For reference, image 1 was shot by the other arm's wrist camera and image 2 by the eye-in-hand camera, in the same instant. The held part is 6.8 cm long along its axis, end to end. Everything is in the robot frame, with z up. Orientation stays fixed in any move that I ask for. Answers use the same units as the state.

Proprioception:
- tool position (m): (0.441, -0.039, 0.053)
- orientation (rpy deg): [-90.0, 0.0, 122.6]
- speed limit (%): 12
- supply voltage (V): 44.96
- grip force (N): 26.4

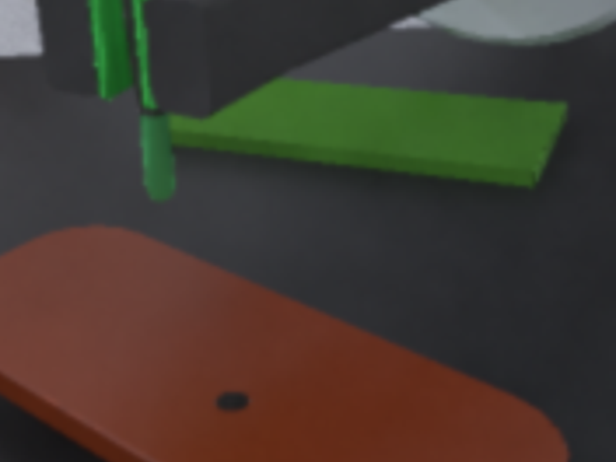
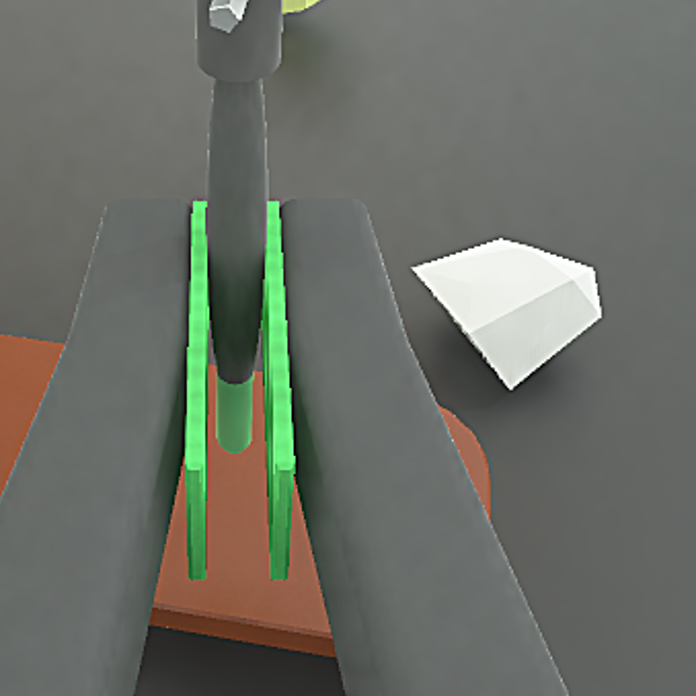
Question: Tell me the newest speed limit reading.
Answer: 12%
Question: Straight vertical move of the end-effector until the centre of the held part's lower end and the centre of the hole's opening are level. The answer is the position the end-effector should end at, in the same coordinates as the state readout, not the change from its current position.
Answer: (0.441, -0.039, 0.036)
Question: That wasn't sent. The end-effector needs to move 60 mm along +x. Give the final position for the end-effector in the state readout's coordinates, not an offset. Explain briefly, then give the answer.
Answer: Now at (0.441, -0.039, 0.053)
Move by (0.060, 0.000, 0.000)
x: 0.441 + 0.060 = 0.501
y: -0.039 + 0.000 = -0.039
z: 0.053 + 0.000 = 0.053
Final answer: (0.501, -0.039, 0.053)
